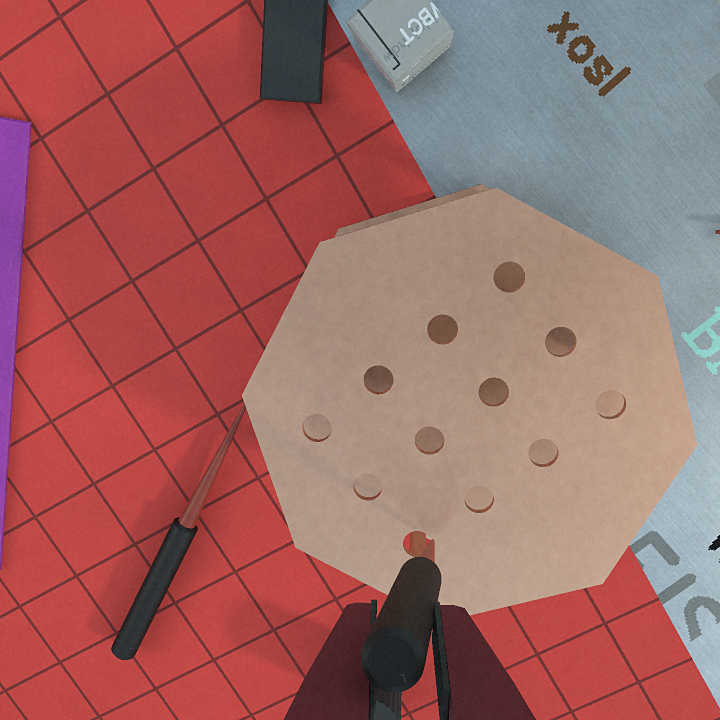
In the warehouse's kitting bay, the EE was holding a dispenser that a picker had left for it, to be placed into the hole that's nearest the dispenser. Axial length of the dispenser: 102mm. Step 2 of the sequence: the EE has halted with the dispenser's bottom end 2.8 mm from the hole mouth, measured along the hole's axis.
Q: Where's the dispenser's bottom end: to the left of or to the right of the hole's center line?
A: right
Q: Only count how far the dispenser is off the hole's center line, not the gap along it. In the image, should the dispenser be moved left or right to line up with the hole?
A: Left
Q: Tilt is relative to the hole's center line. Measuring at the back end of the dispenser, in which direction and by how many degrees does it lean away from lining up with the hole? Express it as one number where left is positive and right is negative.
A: +4°
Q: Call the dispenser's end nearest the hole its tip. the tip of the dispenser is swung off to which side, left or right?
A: right
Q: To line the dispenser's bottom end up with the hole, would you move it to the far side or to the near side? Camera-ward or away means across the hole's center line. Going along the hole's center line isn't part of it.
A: far side
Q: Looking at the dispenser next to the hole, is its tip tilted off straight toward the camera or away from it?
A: Its tip is tilted off away from the camera.
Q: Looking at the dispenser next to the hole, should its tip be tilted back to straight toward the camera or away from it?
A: Its tip should be tilted back toward the camera.
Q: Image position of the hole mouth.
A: (417, 544)
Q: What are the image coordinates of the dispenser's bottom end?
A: (432, 541)
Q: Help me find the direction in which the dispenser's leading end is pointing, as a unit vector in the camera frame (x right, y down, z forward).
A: [0.14, 0.07, 0.99]
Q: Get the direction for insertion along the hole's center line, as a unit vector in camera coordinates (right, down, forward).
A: [0.07, -0.23, 0.97]
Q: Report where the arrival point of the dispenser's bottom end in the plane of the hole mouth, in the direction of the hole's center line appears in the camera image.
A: (432, 536)
